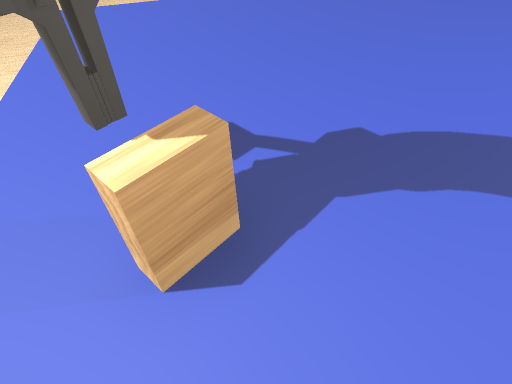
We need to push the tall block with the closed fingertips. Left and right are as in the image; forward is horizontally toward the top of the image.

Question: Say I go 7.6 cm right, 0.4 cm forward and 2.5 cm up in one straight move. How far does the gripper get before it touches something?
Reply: All the way
